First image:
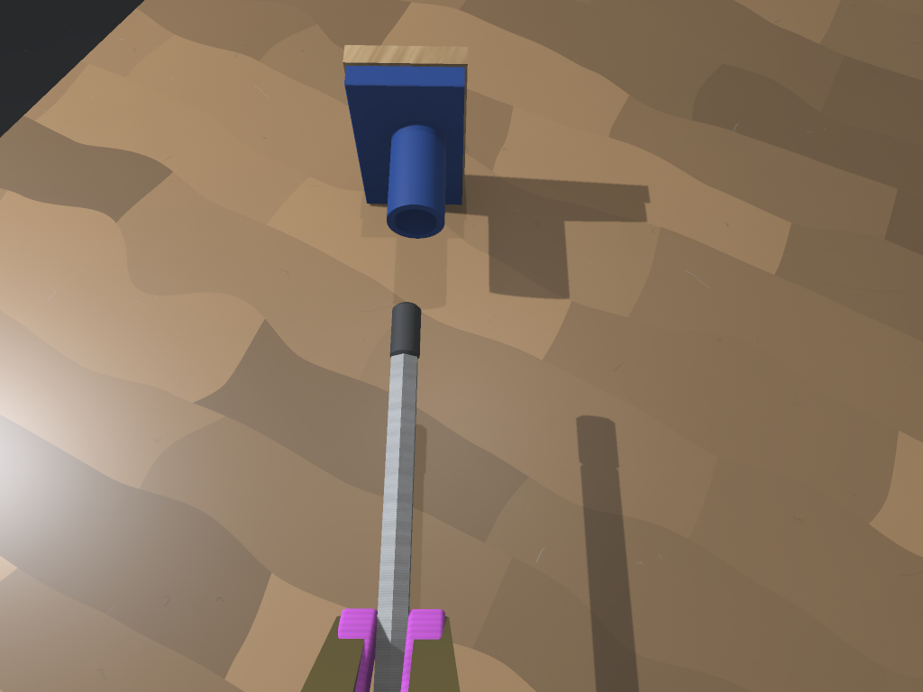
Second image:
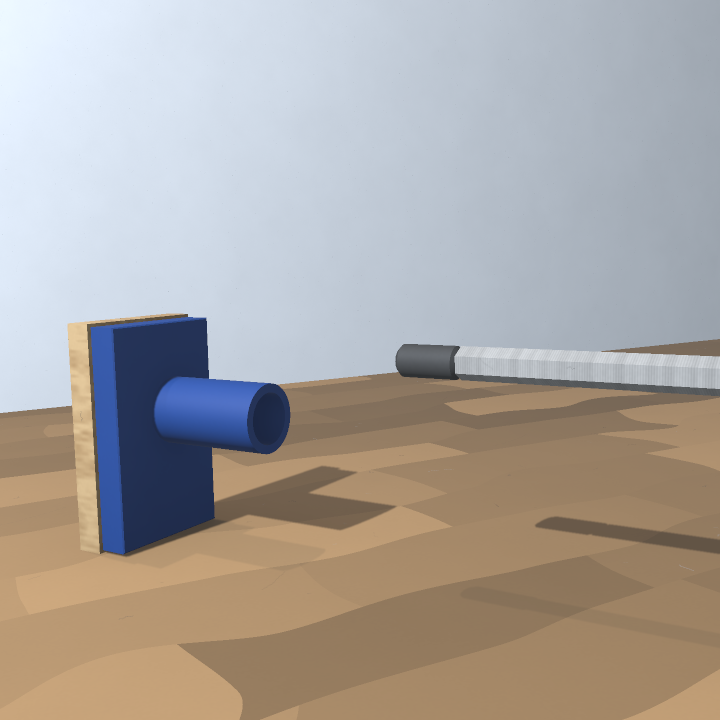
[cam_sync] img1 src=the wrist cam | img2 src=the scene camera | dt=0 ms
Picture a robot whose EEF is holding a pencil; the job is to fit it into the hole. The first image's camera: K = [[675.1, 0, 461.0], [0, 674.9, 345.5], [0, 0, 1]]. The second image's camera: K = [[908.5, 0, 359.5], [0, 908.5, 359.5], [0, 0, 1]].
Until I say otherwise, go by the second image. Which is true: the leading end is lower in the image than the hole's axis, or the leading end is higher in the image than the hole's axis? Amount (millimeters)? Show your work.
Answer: Leading end at (401, 360), hole at (269, 418)
Gap along the axis ≈ 37.7 mm
Pushed straight in, it lands at (266, 353)
Its miss has a component of 65.2 px toward the top of the picture
Scale that way ≈ 4.05 px/mm
Offset = 65.2 / 4.05 = 16.1 mm
=> higher, 16.1 mm
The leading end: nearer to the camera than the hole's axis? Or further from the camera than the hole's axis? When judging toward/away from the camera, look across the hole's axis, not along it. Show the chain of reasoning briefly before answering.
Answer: The second image: leading end at (401, 360), hole at (269, 418)
The first image: leading end at (406, 306), hole at (415, 222)
Let g be the gap along the axis, d the offset away from the second image's camera, and s the offset downward in the second image
s ≈ -16.1 mm
In the second image it looks 27.9 mm out along the axis: 0.8 g + 0.6 d + 0.03 s = 27.9
In the first image it looks -1.4 mm across the axis (right is positive): 0.99 d - 0.11 s = -1.4
Solving: g = 37.9 mm, d = -3.2 mm
=> nearer
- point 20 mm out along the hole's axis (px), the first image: (413, 279)
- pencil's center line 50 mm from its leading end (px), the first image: (398, 502)
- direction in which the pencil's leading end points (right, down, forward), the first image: [0.00, -0.91, 0.42]
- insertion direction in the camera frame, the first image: [0.00, -0.91, 0.42]
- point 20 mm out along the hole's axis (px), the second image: (337, 425)
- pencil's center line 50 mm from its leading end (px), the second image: (625, 371)
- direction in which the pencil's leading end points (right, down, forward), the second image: [-0.85, -0.04, 0.52]
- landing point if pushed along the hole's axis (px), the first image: (412, 188)
